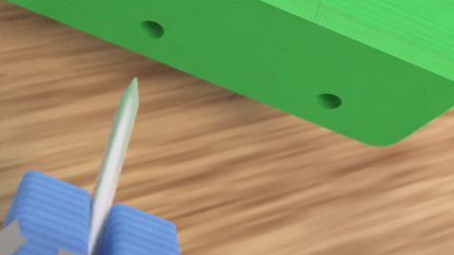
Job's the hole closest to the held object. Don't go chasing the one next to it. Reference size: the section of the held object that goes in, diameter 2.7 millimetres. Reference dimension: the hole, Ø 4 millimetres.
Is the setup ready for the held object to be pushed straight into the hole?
Yes. It's lined up and straight, so guide it straight in.
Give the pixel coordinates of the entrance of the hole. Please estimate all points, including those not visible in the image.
[150, 29]
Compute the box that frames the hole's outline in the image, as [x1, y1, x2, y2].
[137, 20, 164, 38]
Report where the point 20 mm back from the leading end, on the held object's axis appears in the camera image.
[100, 205]
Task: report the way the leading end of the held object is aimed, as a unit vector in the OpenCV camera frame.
[0.26, -0.80, 0.54]
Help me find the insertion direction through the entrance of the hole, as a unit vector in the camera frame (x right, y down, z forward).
[0.26, -0.80, 0.54]
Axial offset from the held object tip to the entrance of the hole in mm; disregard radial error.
9.3 mm
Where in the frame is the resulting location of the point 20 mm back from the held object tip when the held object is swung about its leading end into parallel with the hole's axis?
[100, 206]
